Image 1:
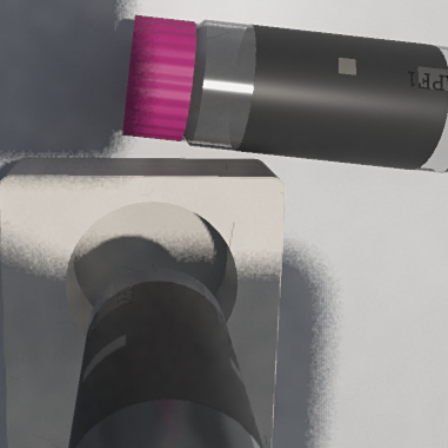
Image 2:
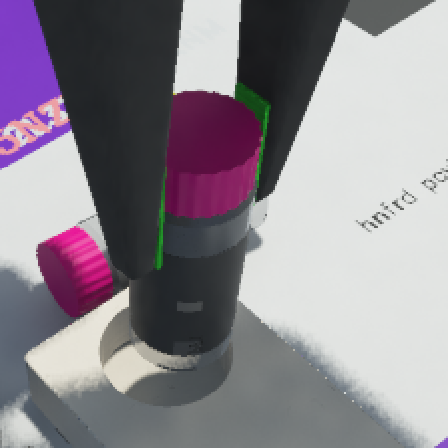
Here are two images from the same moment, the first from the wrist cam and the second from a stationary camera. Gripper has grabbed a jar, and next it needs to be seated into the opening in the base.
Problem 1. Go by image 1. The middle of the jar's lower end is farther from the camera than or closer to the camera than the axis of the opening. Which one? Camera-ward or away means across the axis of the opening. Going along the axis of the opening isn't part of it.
Farther
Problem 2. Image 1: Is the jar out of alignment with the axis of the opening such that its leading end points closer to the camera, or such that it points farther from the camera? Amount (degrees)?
1° closer
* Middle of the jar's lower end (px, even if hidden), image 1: x=156, y=327
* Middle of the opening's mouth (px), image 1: x=151, y=285
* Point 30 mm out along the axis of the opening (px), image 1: x=156, y=355
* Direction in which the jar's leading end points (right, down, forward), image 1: [0.00, -0.20, 0.98]
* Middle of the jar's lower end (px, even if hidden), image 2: x=179, y=333
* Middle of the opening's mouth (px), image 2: x=165, y=350
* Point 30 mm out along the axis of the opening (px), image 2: x=170, y=279
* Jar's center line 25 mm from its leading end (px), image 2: x=185, y=271
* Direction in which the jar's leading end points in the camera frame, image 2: [0.06, 0.58, 0.81]
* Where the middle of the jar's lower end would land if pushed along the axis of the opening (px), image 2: x=177, y=358
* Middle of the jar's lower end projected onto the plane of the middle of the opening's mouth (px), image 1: x=154, y=303
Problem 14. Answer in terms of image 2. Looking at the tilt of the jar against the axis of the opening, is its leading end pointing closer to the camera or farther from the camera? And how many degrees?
0°
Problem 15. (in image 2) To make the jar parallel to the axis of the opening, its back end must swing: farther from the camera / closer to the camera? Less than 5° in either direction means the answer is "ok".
ok
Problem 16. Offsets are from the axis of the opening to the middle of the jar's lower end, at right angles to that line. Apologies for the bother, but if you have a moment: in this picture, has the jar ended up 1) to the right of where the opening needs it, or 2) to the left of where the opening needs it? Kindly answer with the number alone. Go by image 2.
1
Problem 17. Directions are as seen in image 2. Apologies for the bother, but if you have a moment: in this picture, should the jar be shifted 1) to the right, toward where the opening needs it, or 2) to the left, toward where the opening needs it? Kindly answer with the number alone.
2
